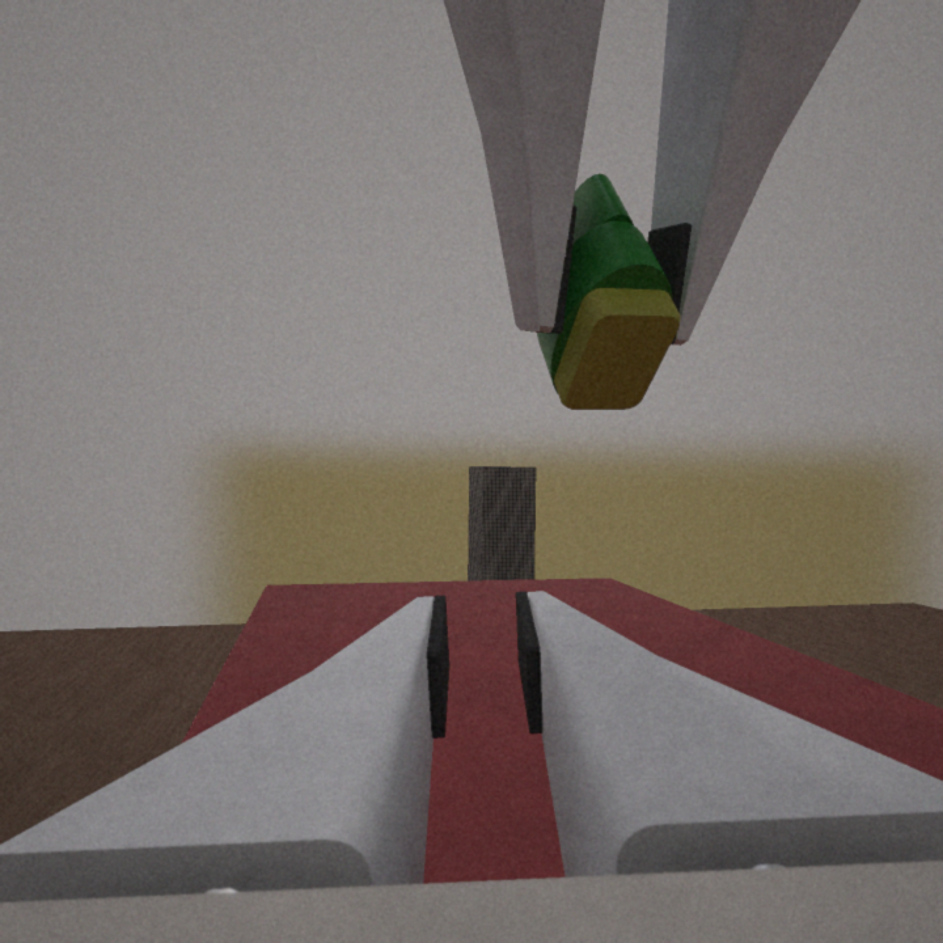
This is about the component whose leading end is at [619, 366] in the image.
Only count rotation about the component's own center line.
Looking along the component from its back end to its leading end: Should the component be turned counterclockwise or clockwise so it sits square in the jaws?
counterclockwise

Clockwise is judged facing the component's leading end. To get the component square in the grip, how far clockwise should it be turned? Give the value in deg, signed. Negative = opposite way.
5

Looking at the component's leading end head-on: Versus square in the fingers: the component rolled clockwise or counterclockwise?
counterclockwise
